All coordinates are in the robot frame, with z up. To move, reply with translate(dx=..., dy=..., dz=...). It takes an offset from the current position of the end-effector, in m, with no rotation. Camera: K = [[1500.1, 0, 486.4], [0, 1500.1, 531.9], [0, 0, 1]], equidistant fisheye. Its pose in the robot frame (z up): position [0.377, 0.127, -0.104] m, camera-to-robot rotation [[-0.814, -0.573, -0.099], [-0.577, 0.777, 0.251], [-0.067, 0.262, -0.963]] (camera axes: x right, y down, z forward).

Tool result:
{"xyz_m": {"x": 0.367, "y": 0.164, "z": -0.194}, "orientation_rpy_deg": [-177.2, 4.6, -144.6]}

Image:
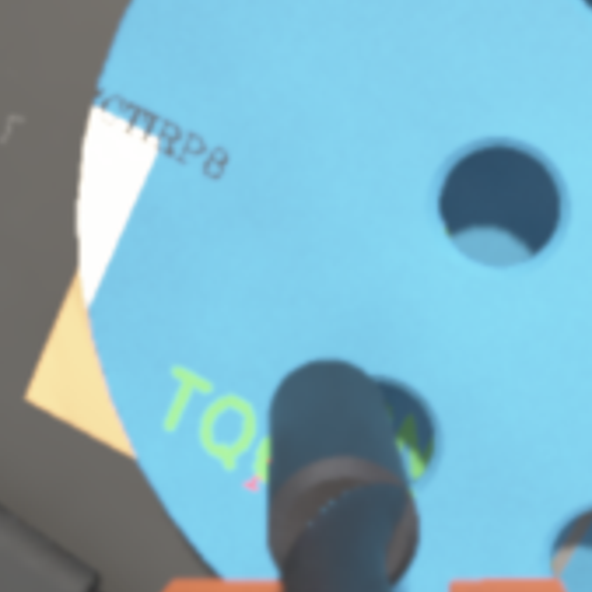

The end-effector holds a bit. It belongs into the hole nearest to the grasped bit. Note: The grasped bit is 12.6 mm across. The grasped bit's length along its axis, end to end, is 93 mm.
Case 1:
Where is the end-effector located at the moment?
{"x": 0.367, "y": 0.164, "z": -0.194}

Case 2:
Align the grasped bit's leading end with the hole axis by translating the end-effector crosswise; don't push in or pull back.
translate(dx=-0.006, dy=0.001, dz=0.000)
